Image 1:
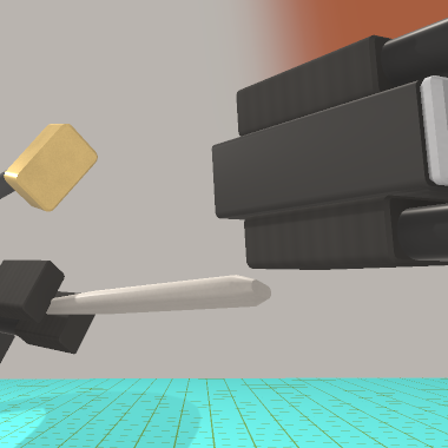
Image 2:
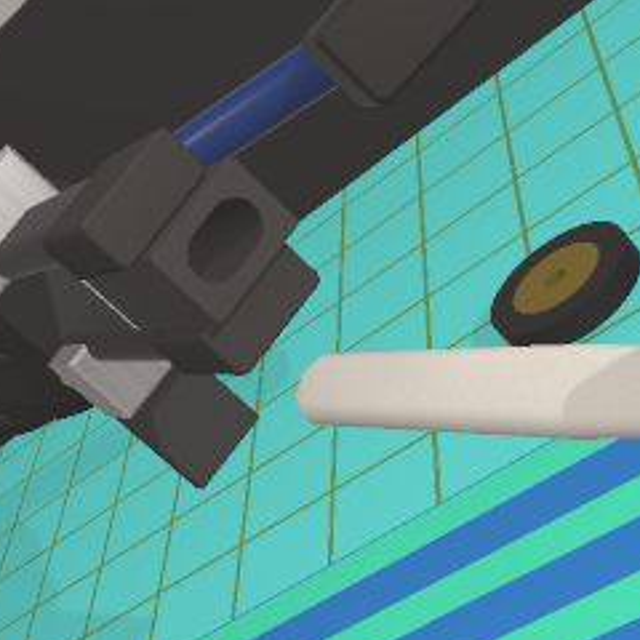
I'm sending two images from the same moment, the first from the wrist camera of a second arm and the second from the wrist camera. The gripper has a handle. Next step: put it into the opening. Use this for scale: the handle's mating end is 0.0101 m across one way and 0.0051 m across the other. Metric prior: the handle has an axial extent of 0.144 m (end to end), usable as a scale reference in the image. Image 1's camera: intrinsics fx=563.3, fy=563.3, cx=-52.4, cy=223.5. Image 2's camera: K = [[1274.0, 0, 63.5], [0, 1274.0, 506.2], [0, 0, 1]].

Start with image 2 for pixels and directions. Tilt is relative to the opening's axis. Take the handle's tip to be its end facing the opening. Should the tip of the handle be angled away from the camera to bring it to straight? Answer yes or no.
yes

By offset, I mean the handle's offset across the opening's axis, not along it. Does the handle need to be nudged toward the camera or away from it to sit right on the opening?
Toward it

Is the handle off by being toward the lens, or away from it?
Away from the lens, 7 mm.

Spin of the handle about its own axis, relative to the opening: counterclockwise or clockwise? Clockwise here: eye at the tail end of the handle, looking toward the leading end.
counterclockwise

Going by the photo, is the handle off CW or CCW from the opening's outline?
It's off 22.6° CCW.

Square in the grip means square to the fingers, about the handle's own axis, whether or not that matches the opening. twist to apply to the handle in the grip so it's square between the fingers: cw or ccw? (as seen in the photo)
ccw

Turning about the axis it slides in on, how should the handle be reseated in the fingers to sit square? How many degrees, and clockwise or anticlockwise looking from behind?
11.7 degrees anticlockwise

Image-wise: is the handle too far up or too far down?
Too far down

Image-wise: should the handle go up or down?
Up
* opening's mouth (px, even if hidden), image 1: (252, 184)
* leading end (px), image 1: (261, 289)
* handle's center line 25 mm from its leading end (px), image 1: (174, 296)
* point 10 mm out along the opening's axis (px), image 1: (214, 192)
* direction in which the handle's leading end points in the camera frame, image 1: [0.39, -0.18, -0.90]
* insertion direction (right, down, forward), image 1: [0.32, -0.11, -0.94]
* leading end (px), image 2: (308, 389)
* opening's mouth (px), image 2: (225, 240)
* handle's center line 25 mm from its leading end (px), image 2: (416, 390)
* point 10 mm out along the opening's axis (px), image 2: (253, 233)
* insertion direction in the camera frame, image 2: [-0.26, -0.11, 0.96]
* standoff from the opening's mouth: 0.9 cm
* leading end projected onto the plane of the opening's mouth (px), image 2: (280, 388)
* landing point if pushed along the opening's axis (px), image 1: (300, 289)
